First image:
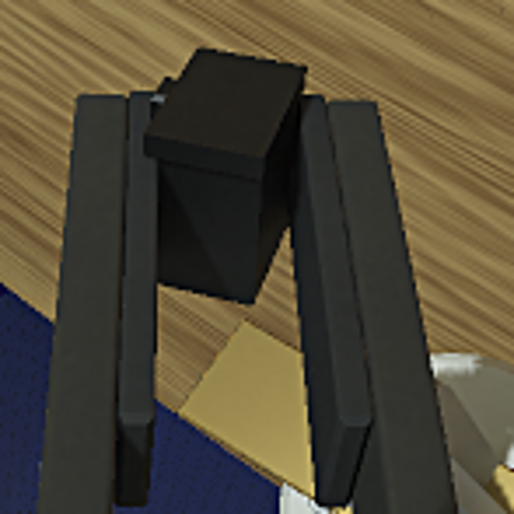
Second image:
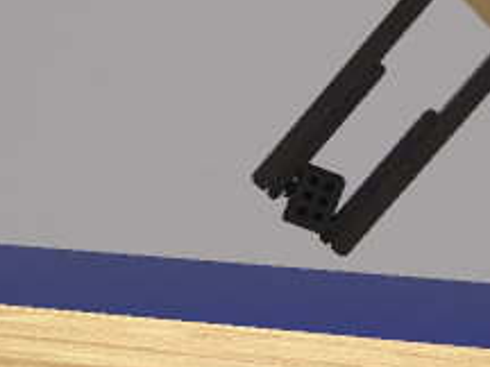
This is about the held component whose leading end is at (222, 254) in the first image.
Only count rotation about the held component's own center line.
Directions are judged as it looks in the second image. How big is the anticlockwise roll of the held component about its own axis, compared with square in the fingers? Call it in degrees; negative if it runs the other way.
20
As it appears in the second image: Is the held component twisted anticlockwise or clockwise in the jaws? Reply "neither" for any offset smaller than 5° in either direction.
Anticlockwise
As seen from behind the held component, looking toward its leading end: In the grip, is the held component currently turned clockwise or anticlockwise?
Clockwise
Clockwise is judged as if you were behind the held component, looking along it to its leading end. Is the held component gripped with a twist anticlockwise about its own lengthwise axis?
No
